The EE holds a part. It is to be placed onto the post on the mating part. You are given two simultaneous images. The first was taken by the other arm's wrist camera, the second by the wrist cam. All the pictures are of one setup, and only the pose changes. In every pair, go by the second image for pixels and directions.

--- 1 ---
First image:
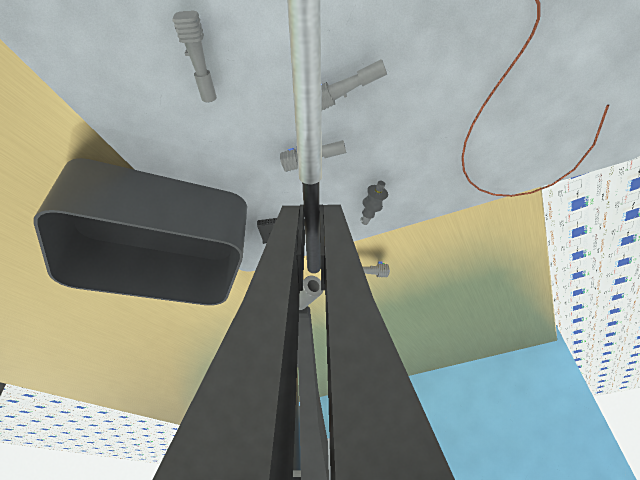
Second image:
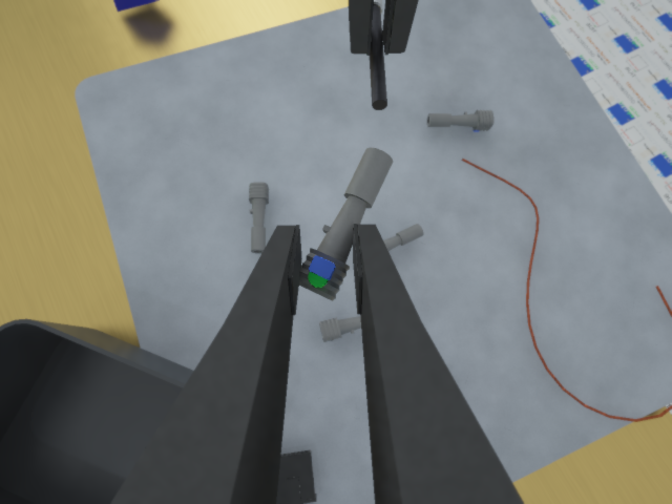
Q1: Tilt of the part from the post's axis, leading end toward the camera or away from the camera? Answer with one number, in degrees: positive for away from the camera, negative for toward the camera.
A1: -8
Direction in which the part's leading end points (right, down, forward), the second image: [0.43, -0.90, 0.12]

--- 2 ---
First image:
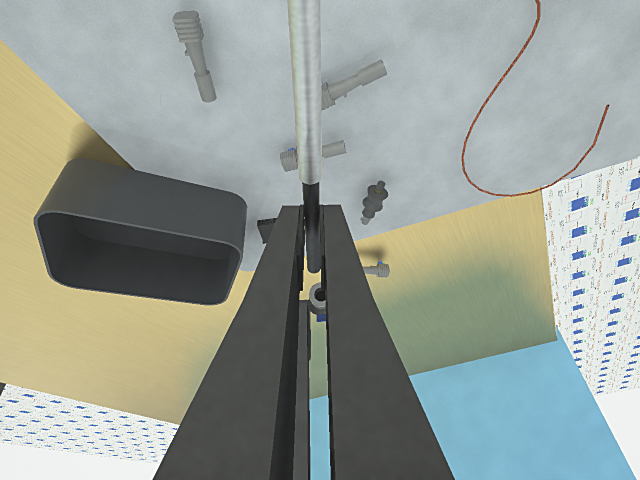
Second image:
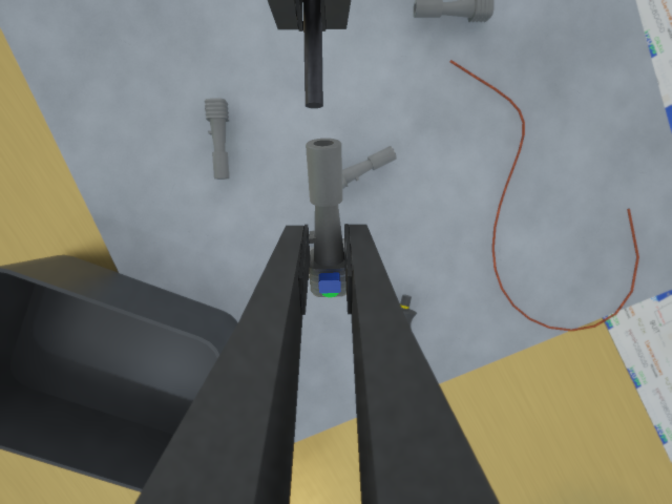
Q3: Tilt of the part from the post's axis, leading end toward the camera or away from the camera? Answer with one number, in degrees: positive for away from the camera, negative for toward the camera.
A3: -30
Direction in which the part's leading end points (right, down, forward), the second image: [-0.03, -0.84, -0.54]

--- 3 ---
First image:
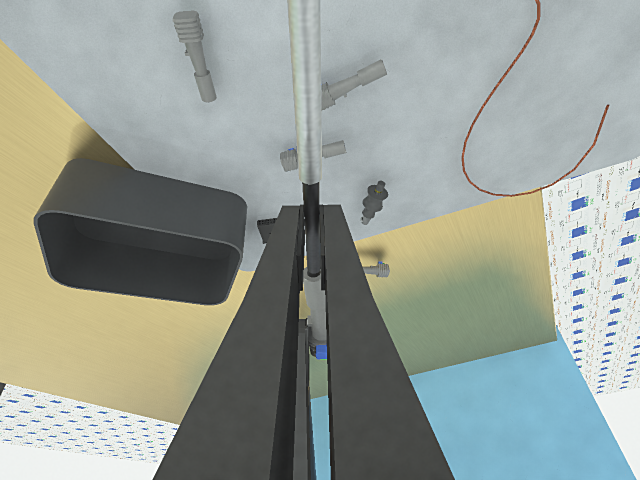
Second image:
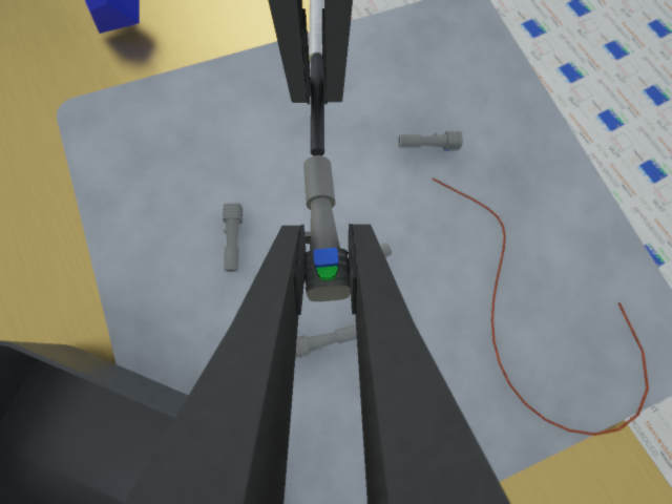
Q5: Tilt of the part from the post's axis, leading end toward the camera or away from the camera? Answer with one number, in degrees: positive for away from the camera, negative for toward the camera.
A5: +8
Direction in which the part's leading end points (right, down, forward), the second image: [-0.09, -0.88, 0.46]
